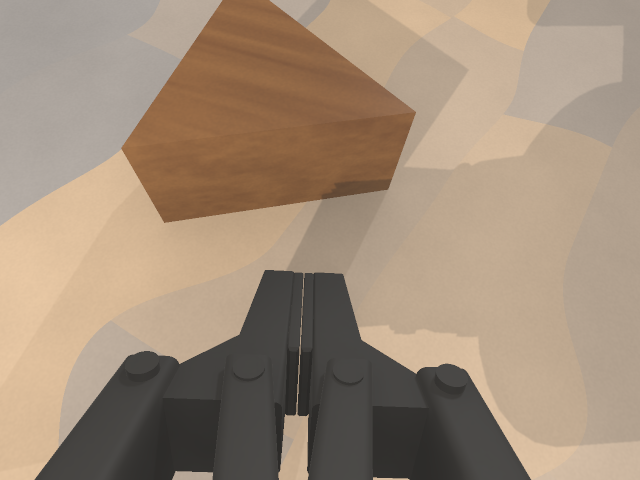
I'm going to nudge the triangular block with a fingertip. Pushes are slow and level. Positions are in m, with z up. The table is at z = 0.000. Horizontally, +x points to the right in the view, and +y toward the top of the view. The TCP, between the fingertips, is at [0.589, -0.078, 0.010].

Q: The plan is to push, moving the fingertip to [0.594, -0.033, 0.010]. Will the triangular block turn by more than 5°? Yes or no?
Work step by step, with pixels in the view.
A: The push goes from [302, 302] to [322, 145].
In the view, it goes mostly up.
The center of mass is at [265, 118]. Projected to the push's height, it's at [266, 132].
The push's line passes right of the center of mass.
Pushing up, right of the center of mass, turns it counterclockwise.
Answer: Yes
